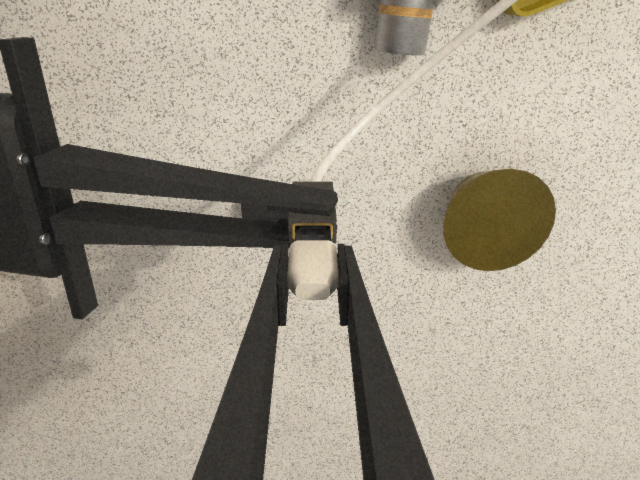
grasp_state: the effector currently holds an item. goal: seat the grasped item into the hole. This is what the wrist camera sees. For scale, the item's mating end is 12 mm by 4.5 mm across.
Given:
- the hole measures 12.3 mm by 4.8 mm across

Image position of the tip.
[313, 234]
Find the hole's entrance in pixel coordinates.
[312, 231]
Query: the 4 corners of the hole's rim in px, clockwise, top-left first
[294, 225], [330, 225], [330, 237], [295, 238]
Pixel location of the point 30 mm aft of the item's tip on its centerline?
[312, 280]
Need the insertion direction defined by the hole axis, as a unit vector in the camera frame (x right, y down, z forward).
[-0.01, -0.45, 0.89]
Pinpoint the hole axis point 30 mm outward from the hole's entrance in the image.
[312, 276]
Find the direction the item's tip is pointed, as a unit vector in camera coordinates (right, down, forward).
[-0.01, -0.45, 0.89]
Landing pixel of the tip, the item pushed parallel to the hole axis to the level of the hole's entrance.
[313, 229]
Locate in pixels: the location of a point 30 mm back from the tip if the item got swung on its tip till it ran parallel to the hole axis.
[313, 280]
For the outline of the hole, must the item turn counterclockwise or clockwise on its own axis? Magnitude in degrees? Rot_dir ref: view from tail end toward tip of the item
0 degrees
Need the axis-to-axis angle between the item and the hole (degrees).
0 degrees
